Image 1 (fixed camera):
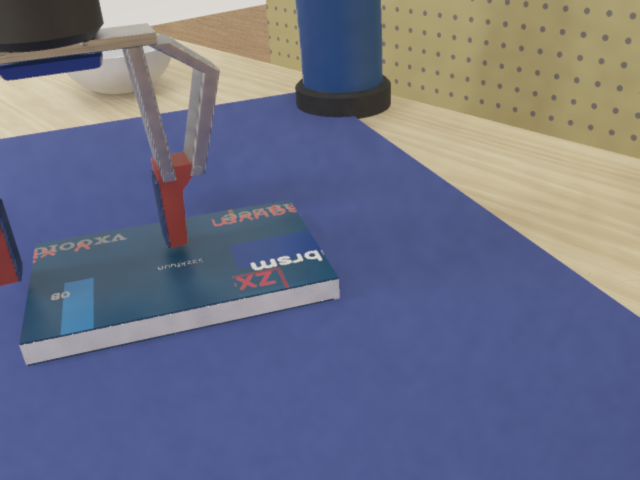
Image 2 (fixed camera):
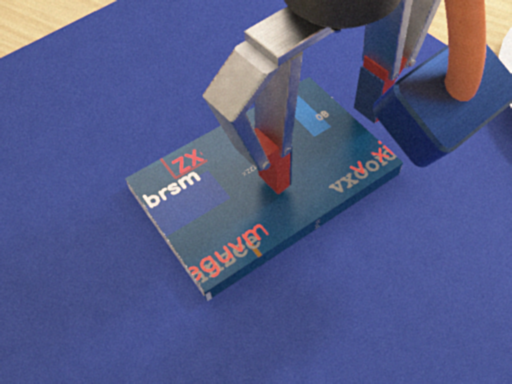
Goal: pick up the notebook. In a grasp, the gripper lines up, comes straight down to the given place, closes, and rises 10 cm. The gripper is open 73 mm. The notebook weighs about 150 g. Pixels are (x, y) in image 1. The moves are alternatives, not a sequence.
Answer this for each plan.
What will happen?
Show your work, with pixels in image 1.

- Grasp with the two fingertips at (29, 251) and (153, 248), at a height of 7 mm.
Way in: a finger hits the notebook at (156, 233).
Answer: A finger hits the notebook on the way in.

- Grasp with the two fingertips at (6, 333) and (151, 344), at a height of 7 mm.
Way in: clear.
The fingers overlap it by 6 mm from their tips.
They meet a corner or a slope.
That's too steep for friction to hold.
Answer: It slips out as the fingers close.
